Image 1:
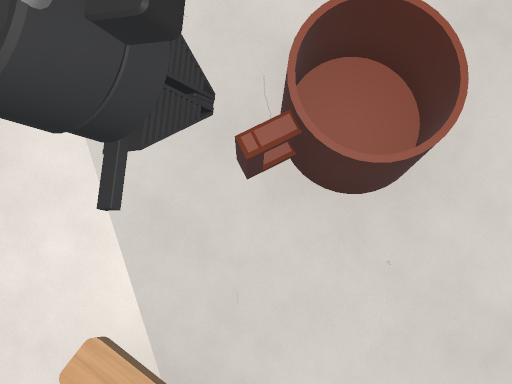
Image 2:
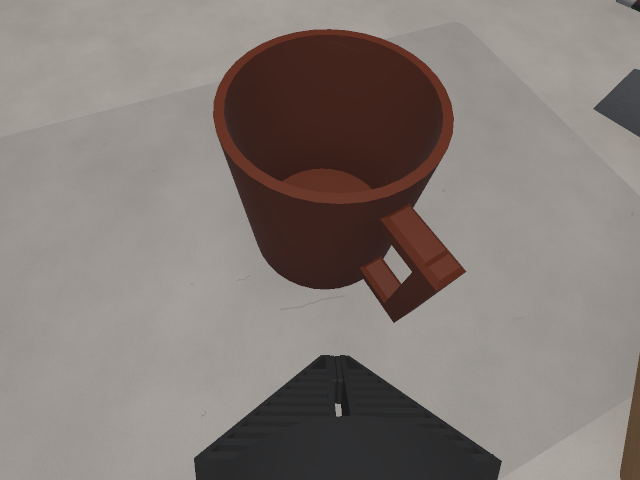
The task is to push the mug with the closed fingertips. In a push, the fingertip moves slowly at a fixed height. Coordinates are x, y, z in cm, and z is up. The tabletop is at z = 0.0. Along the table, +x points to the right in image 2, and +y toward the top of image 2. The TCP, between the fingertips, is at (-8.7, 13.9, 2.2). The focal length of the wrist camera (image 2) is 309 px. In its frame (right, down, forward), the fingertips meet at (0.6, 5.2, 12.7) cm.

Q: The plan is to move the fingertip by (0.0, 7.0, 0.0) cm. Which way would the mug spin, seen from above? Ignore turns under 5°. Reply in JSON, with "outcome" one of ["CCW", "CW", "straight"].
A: {"outcome": "straight"}

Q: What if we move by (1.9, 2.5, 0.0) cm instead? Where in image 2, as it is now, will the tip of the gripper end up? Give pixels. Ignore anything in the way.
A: (376, 306)

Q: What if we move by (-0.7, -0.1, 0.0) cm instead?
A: (318, 369)

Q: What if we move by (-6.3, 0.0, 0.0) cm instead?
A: (179, 366)

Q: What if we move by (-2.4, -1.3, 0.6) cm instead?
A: (272, 404)

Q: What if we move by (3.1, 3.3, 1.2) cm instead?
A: (407, 282)
